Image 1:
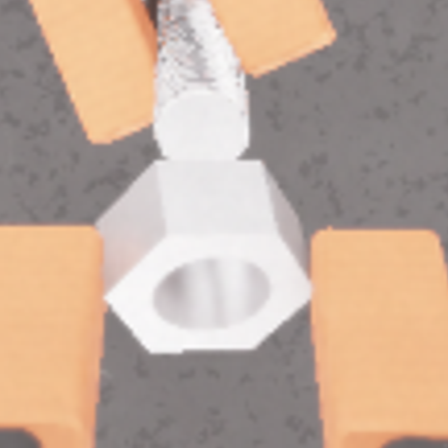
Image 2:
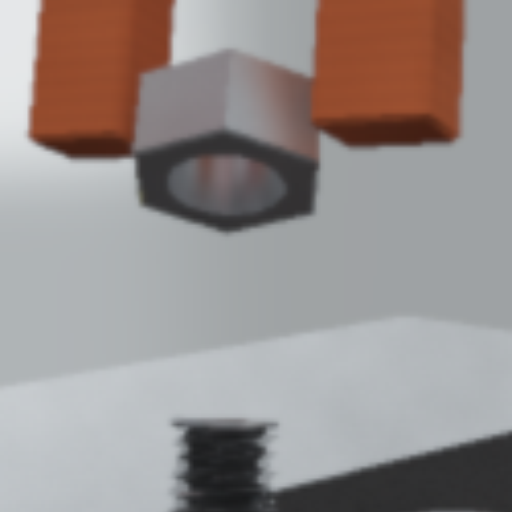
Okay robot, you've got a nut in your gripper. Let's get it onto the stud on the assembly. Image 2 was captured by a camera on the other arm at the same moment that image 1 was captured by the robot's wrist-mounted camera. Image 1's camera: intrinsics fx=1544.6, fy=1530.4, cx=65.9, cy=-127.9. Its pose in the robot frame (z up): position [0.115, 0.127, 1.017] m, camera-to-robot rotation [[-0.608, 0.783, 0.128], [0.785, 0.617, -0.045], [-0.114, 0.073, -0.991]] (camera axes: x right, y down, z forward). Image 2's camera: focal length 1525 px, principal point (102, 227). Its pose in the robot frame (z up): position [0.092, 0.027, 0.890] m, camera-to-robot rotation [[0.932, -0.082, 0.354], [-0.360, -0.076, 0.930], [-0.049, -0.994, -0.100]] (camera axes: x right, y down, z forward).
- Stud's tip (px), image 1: (201, 133)
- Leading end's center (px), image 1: (197, 217)
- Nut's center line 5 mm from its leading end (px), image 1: (205, 261)
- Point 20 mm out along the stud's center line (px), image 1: (206, 234)
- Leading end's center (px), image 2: (225, 186)
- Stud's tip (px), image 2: (223, 418)
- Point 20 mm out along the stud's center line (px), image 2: (228, 197)
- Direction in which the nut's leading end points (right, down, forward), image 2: [-0.10, 0.87, -0.47]
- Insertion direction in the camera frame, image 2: [-0.03, 0.99, -0.12]
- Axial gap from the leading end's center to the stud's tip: 0.021 m
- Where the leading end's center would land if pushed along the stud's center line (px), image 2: (220, 418)
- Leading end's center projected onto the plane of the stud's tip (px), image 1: (194, 114)
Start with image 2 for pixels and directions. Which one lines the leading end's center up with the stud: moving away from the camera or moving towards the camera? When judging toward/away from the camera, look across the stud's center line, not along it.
Away
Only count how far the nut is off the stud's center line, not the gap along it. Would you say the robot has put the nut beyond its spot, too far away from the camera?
No
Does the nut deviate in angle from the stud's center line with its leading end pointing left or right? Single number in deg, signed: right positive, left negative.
-3
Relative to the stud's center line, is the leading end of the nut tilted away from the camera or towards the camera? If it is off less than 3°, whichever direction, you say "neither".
Towards
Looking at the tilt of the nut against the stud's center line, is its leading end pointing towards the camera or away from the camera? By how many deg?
22° towards
